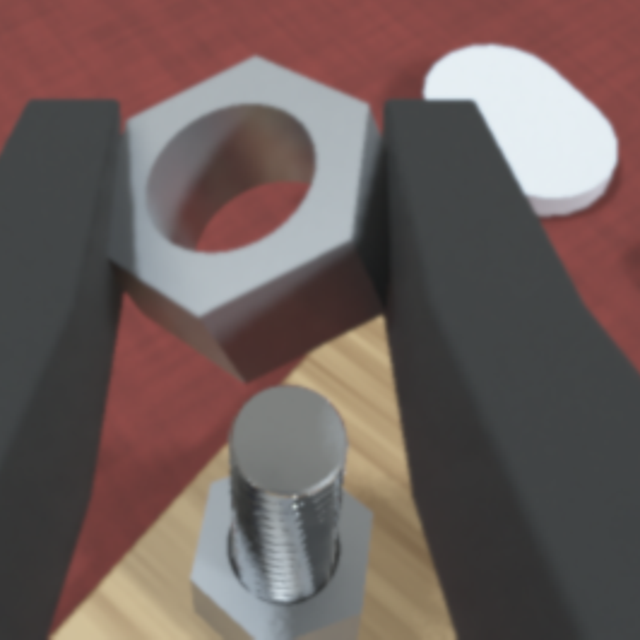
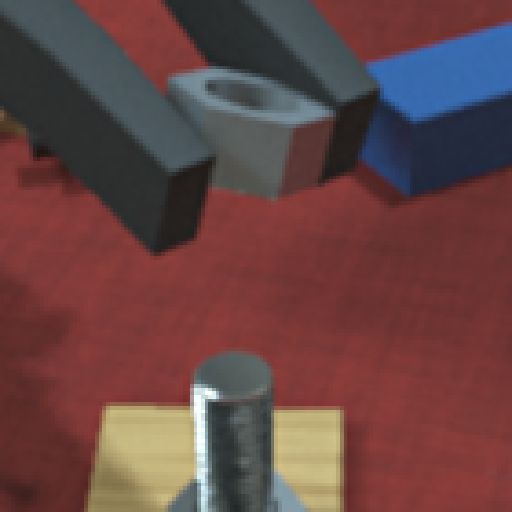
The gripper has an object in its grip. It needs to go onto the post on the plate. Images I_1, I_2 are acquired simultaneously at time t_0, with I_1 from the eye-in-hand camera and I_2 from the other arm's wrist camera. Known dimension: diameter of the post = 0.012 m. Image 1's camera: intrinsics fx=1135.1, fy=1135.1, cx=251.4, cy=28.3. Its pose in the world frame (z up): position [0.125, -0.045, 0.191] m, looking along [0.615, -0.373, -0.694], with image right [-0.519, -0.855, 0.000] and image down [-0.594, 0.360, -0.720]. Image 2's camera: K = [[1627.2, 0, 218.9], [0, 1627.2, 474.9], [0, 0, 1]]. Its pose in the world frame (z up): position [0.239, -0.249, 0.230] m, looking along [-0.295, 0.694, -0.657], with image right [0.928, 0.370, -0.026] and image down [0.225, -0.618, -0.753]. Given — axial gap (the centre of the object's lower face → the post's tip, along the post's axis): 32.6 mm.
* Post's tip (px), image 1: (288, 436)
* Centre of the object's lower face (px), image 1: (272, 250)
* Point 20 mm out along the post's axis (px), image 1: (294, 326)
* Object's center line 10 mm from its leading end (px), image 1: (230, 176)
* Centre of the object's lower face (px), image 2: (236, 169)
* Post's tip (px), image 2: (233, 374)
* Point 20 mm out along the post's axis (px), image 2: (230, 258)
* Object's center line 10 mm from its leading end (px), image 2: (252, 97)
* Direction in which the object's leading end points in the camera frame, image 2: [-0.20, 0.86, 0.47]
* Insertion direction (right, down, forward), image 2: [0.03, 0.75, 0.66]
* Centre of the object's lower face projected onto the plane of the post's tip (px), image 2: (240, 365)
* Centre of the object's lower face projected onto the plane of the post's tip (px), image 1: (268, 446)

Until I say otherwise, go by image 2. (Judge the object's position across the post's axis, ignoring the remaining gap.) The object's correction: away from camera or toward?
Toward the camera.

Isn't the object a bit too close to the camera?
No

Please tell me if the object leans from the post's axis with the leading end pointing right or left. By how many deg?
Left, 13°

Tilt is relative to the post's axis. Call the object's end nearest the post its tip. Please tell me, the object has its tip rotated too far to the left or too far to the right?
Too far to the left.

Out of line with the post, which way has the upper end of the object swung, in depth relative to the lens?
Away from the lens

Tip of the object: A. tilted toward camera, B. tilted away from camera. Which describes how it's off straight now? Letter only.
A
